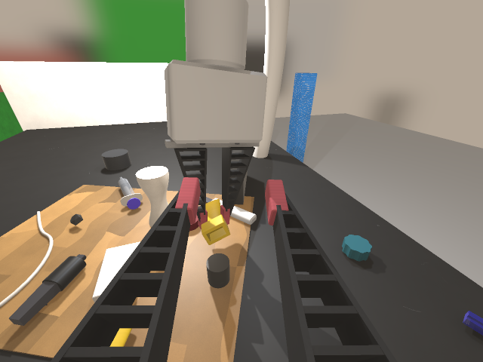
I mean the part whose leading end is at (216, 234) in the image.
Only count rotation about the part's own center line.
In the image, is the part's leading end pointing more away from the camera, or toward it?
toward

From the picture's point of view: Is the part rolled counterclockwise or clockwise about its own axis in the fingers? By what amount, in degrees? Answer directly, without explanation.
counterclockwise, 27 deg
